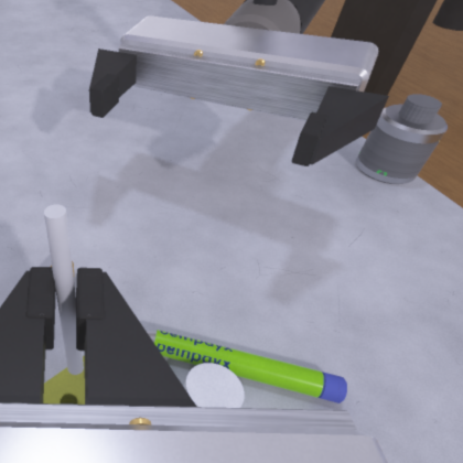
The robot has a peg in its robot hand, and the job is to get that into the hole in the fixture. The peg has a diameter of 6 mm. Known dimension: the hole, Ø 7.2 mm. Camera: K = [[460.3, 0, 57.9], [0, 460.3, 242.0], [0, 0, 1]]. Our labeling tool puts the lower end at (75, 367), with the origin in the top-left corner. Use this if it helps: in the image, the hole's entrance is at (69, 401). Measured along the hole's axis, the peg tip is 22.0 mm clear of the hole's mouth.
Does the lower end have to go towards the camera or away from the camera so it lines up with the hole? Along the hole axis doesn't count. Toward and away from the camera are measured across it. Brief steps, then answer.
Lower end at (75, 367), hole at (69, 401)
Gap along the axis ≈ 22.0 mm
Pushed straight in, it lands at (74, 396)
Its miss has a component of 5.3 px away from the camera
Scale that way ≈ 2.3 px/mm
Offset = 5.3 / 2.3 = 2.3 mm
=> towards

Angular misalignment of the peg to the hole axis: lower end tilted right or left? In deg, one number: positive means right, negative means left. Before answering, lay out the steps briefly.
Lower end at (75, 367)
50 mm back along its center line: (63, 275)
If it were straight, that would be at (79, 278)
The difference has a component of 16.4 px left
At about 3.3 px/mm, that's 16.4 / 3.3 = 5.0 mm
Its top leans asin(5.0 / 50) = 6° that way, so its lower end points right
=> +6

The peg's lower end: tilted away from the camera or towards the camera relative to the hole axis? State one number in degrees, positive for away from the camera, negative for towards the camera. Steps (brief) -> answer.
Lower end at (75, 367)
50 mm back along its center line: (63, 275)
If it were straight, that would be at (79, 278)
The difference has a component of 3.4 px away from the camera
At about 2.46 px/mm, that's 3.4 / 2.46 = 1.4 mm
Its top leans asin(1.4 / 50) = 2° that way, so its lower end points towards the camera
=> -2

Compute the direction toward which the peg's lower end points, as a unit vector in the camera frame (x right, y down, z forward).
[0.10, 0.74, 0.66]

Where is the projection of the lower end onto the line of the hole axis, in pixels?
(69, 372)
